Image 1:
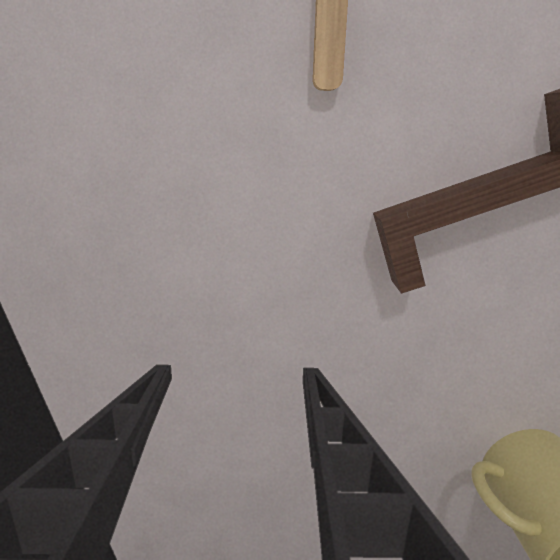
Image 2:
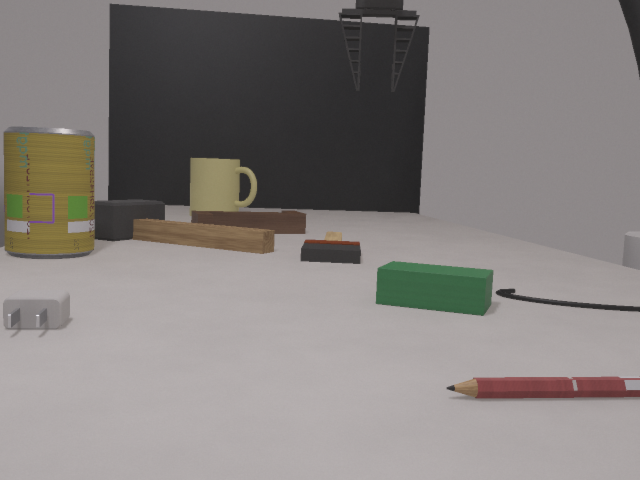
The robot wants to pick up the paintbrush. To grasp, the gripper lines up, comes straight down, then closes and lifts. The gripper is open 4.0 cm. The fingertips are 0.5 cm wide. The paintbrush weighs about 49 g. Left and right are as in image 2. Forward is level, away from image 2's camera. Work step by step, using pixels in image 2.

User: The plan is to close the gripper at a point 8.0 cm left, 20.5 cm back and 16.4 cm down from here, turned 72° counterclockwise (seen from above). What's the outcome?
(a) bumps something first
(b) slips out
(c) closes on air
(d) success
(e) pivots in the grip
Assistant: Open fingertips: (297, 232) and (311, 229)
Their height above the table: 2.2 cm
Way in: clear.
Between the pads: nothing. They close 0.9 cm short of it.
Answer: c
